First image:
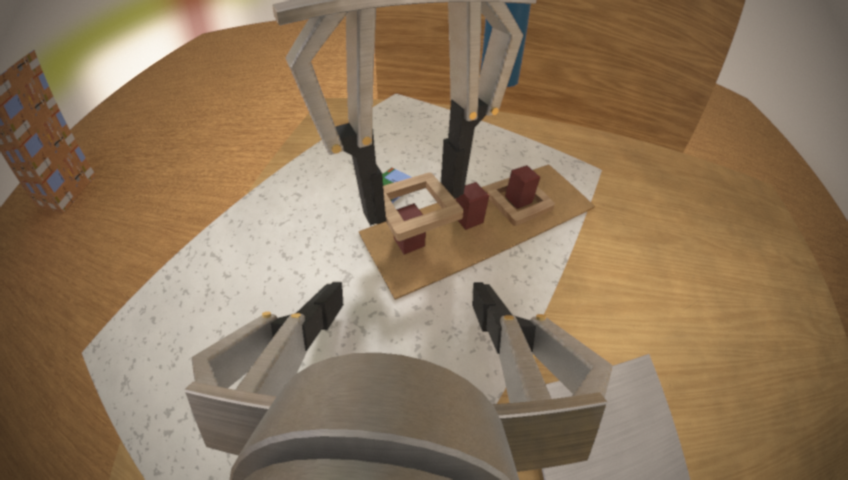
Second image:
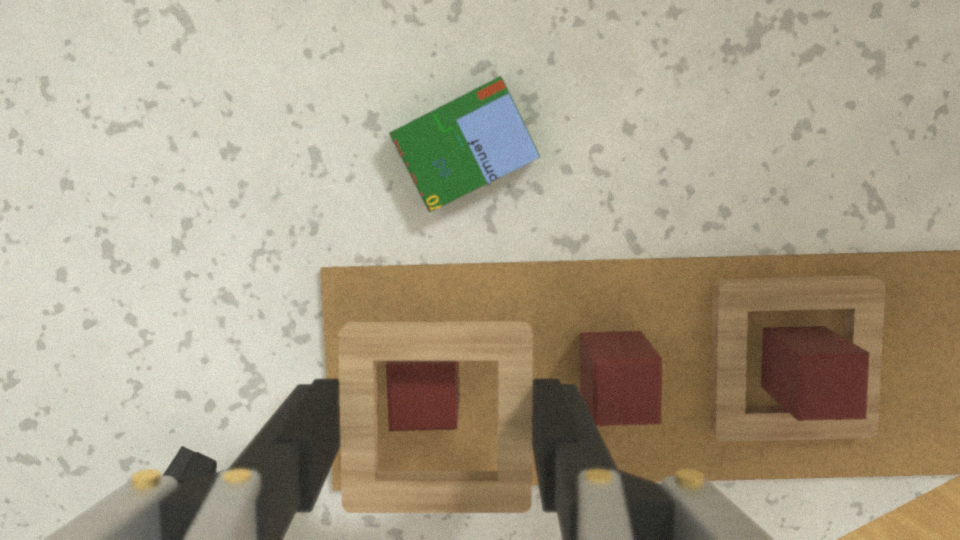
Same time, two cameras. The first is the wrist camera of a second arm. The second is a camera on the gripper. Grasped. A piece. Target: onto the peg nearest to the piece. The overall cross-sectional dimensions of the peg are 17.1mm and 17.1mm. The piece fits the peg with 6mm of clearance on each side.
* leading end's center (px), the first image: (415, 207)
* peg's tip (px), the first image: (408, 213)
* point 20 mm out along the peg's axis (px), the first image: (408, 190)
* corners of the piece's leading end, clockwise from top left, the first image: (371, 197), (430, 179), (463, 218), (397, 242)
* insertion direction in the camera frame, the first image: [-0.02, 0.64, 0.76]
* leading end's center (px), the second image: (437, 413)
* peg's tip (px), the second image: (421, 398)
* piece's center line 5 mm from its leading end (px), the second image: (436, 419)
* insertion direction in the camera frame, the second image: [0.00, -0.17, 0.99]
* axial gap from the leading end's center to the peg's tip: 0.6 cm
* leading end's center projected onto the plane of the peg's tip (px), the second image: (438, 405)
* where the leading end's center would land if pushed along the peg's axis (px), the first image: (415, 213)

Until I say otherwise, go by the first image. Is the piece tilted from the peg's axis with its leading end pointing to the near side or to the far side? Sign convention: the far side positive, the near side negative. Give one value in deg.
-2

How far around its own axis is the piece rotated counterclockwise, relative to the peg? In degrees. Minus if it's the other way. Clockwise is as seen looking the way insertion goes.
-2

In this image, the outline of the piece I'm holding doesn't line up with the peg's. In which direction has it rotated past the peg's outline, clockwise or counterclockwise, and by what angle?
Clockwise, 2°.

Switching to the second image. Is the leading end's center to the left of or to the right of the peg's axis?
right

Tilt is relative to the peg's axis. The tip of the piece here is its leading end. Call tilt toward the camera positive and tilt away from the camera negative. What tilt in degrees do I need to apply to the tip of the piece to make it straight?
+2°

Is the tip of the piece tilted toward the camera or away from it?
away
